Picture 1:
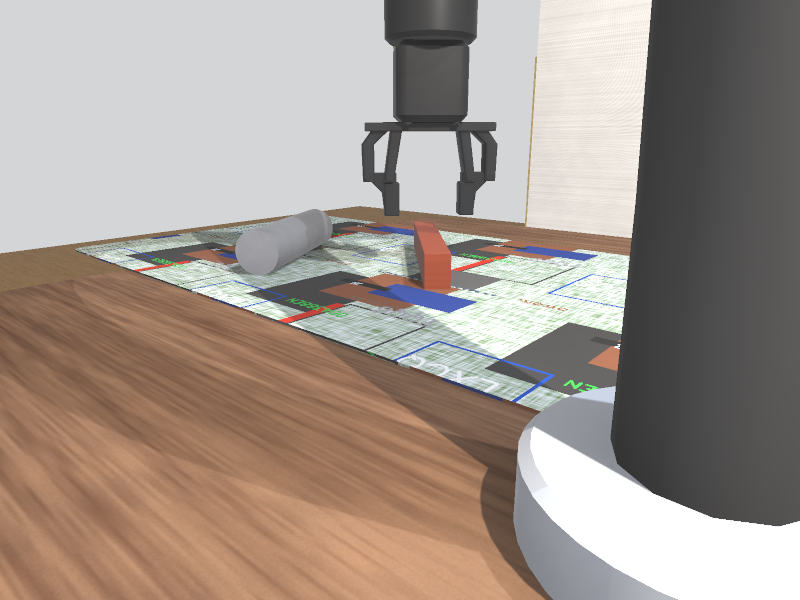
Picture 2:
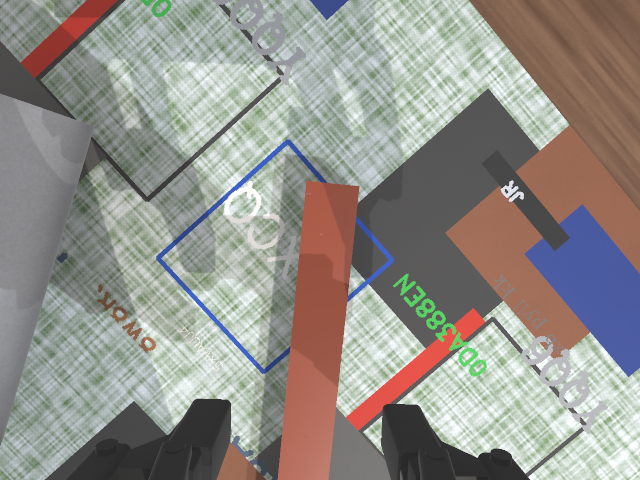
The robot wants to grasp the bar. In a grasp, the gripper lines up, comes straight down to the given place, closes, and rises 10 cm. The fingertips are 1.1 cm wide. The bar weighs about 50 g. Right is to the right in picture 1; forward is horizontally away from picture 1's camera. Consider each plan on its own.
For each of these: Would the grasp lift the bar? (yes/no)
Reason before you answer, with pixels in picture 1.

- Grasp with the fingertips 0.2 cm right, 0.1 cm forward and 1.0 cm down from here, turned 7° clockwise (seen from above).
Open fingertips: (401, 227) and (459, 227)
Their height above the table: 2.9 cm
Way in: clear.
Between the pads: nothing. They close 0.6 cm short of it.
Answer: no

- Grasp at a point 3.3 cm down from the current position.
Open fingertips: (399, 258) and (456, 256)
Their height above the table: 0.6 cm
Way in: clear.
The fingers overlap it by 1.7 cm from their tips.
Width at the pads: 1.7 cm
Once gripped, the pads press on it head-on.
Weight: about 50 g
Center of mass: (429, 250), 0.0 cm horizontally from the middle of where it's gripped
The pads can hold that.
Answer: yes

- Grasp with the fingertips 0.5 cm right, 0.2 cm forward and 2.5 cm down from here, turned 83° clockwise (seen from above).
Open fingertips: (427, 241) and (442, 252)
Their height above the table: 1.4 cm
Way in: a finger hits the bar at (443, 240).
Answer: no

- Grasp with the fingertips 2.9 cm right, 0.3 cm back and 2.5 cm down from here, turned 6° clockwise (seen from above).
Open fingertips: (437, 248) and (495, 248)
Their height above the table: 1.3 cm
Way in: a finger hits the bar at (423, 237).
Answer: no

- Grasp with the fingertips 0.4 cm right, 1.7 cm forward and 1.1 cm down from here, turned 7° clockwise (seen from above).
Open fingertips: (403, 224) and (460, 225)
Their height above the table: 2.8 cm
Way in: clear.
Between the pads: nothing. They close 0.5 cm short of it.
Answer: no
